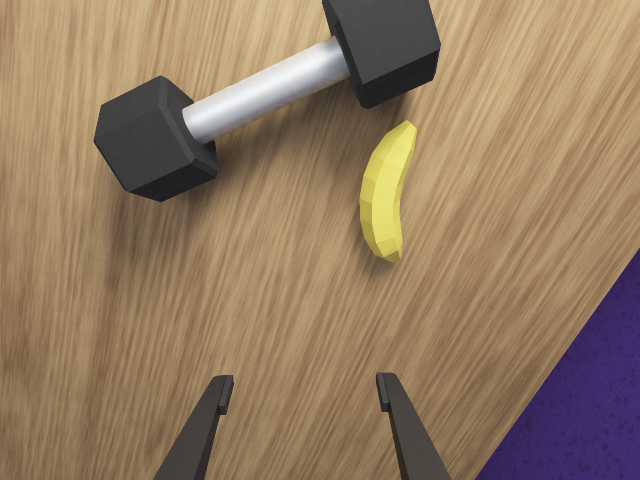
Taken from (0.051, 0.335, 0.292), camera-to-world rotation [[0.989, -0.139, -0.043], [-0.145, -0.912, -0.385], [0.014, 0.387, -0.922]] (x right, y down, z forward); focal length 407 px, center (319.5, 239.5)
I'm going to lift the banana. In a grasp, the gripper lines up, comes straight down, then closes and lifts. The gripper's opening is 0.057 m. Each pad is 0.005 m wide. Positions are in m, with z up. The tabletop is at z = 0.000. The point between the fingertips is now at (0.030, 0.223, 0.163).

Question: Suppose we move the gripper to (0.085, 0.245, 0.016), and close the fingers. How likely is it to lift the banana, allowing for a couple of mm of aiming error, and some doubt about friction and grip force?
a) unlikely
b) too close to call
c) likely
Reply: b

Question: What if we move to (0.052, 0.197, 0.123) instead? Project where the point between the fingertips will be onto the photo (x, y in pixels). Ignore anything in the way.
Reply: (357, 358)

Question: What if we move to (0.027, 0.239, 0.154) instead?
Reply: (292, 332)

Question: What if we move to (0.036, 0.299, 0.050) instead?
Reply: (298, 140)

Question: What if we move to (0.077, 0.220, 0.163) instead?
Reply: (423, 368)

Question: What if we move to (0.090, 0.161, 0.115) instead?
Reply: (430, 390)

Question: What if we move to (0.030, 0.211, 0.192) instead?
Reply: (308, 465)

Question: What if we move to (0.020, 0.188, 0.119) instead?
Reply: (299, 374)
